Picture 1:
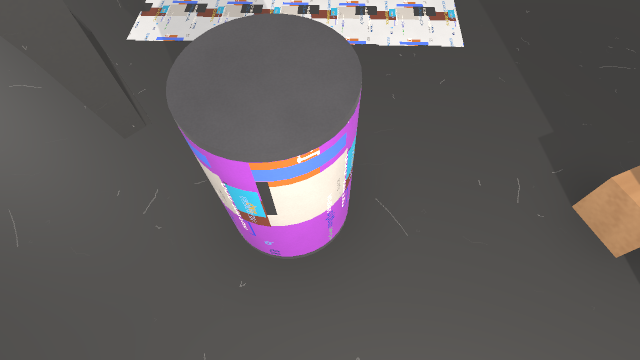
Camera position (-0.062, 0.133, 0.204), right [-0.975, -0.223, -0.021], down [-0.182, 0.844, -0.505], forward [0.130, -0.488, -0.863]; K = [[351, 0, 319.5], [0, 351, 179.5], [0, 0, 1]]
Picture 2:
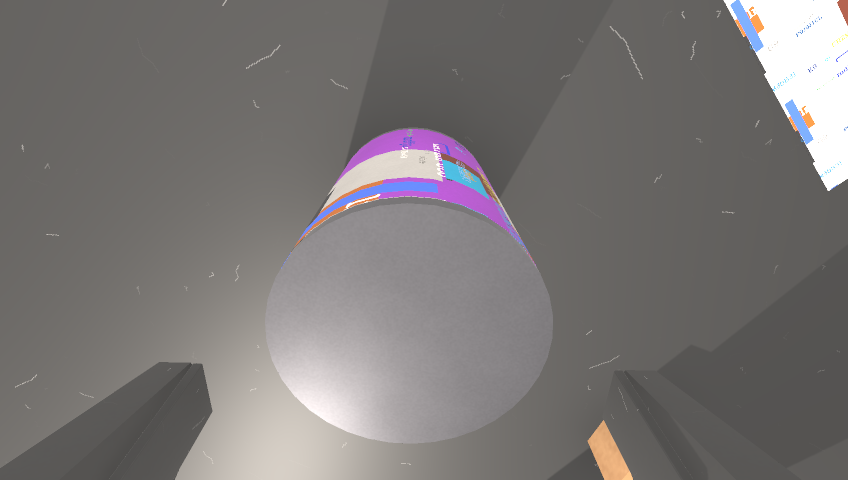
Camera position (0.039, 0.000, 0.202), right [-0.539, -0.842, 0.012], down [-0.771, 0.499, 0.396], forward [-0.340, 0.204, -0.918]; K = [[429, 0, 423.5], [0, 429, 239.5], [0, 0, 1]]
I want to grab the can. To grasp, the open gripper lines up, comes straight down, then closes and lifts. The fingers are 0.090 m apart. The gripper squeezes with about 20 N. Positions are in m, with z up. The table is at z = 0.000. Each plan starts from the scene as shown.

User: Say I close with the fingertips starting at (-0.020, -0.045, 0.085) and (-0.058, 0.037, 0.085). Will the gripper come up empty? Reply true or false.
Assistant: true

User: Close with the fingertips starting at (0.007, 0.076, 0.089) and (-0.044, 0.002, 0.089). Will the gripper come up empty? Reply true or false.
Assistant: false

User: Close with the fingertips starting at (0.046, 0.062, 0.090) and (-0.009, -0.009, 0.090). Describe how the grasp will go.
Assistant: It slips out as the fingers close.

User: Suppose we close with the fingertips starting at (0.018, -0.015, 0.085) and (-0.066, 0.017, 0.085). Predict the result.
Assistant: It slips out as the fingers close.

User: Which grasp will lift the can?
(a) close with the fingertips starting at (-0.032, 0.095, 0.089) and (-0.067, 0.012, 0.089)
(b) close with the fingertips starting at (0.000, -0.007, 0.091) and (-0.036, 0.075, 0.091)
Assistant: (b)

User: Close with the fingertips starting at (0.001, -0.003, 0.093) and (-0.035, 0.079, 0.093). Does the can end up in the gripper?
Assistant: Yes

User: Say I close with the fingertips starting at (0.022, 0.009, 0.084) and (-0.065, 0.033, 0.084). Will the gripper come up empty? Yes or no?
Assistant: No
